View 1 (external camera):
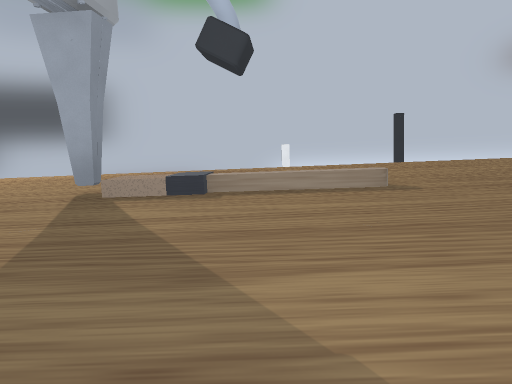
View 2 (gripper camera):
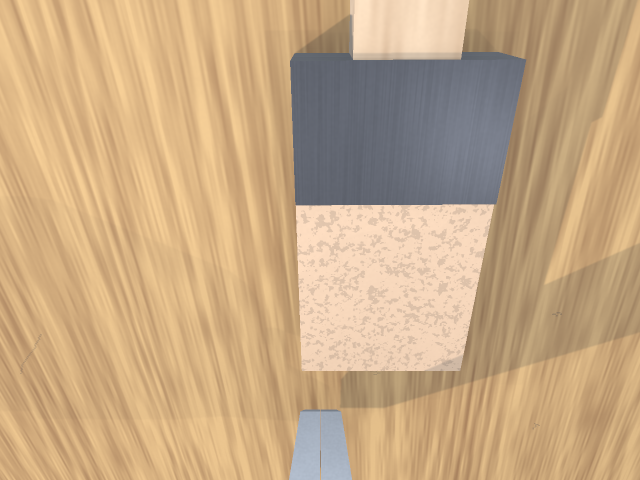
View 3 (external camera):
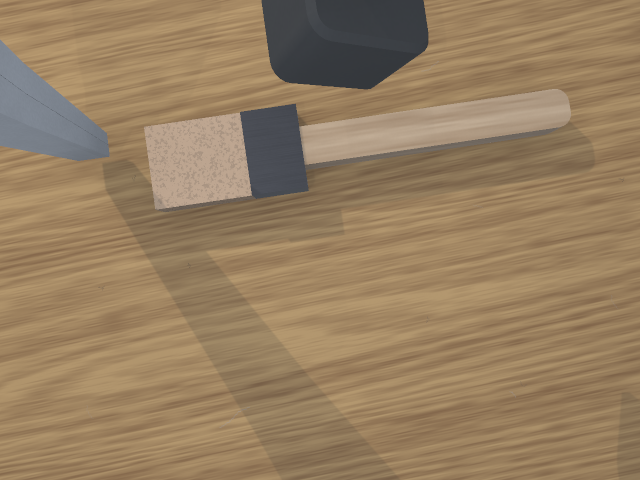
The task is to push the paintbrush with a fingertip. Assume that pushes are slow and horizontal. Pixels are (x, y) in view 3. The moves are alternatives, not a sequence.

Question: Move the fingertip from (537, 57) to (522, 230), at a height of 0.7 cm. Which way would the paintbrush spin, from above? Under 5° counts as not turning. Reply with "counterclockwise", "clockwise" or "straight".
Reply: clockwise

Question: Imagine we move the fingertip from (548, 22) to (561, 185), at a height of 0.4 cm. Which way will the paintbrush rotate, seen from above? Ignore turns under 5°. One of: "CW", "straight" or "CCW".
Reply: CW

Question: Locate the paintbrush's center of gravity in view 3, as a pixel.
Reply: (322, 145)

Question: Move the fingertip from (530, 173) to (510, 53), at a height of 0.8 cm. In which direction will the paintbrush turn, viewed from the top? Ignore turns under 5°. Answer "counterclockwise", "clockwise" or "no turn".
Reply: counterclockwise

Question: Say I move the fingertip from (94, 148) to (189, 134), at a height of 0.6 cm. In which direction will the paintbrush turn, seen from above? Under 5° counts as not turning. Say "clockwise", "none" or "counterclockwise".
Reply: none

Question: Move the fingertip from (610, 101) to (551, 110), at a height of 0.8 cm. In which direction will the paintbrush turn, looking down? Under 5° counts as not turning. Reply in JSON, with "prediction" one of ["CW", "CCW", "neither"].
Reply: {"prediction": "neither"}
